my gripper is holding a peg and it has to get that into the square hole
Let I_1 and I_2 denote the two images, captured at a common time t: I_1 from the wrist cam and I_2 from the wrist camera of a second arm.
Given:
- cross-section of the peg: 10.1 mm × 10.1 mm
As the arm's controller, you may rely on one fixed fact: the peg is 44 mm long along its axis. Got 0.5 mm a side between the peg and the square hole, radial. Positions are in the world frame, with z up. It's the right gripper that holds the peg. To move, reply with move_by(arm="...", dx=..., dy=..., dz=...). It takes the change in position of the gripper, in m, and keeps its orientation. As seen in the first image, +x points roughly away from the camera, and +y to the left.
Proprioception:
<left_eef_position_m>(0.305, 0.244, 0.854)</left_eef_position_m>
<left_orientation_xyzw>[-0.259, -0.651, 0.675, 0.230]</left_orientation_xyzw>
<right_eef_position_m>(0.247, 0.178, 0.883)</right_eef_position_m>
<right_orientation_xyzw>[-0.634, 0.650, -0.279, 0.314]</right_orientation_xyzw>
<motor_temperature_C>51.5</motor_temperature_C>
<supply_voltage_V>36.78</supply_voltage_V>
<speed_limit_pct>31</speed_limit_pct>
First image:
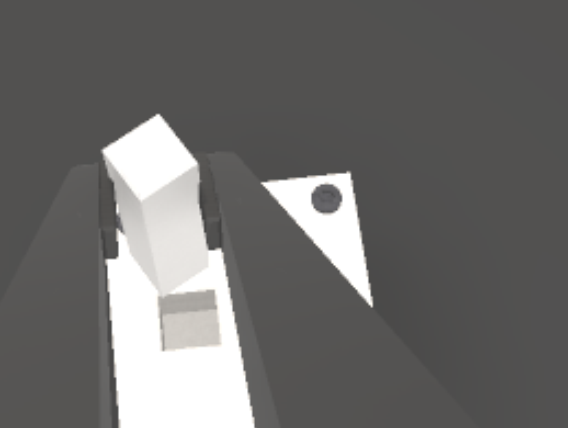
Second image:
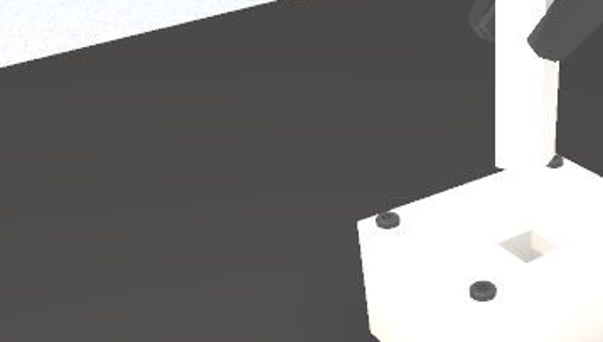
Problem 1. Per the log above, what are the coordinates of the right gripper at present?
(0.247, 0.178, 0.883)

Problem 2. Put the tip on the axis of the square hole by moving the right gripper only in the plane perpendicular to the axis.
move_by(arm="right", dx=-0.003, dy=-0.002, dz=0.000)

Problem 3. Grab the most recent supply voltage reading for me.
36.78 V
